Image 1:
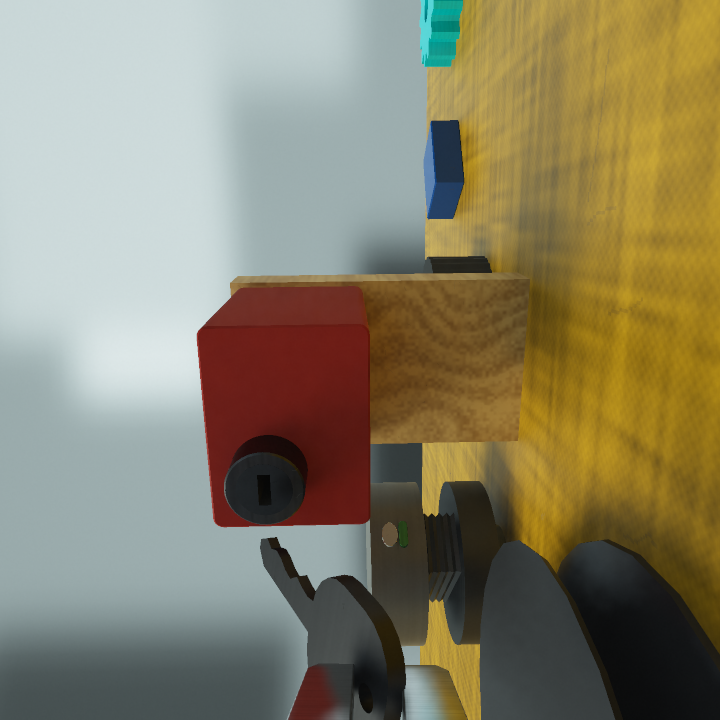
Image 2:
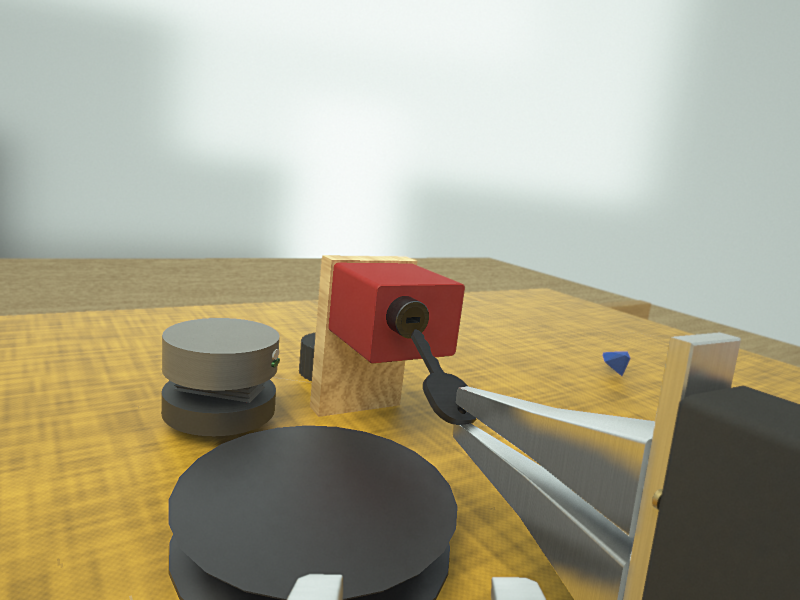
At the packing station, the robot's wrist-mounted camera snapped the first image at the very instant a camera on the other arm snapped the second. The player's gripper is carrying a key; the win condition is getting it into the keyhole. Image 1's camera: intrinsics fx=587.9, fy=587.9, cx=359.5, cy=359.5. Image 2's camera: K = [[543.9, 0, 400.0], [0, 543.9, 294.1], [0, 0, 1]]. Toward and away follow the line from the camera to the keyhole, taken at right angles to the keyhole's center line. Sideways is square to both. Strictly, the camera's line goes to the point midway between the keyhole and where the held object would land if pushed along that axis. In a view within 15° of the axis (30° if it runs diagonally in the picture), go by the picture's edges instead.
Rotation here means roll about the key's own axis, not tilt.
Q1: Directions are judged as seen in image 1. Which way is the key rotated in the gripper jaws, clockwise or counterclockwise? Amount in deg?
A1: 11.0° clockwise

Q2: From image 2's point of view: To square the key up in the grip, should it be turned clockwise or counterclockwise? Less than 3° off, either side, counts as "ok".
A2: Counterclockwise

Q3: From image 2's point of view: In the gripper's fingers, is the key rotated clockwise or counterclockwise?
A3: Clockwise

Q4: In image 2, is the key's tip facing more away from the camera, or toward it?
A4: Away
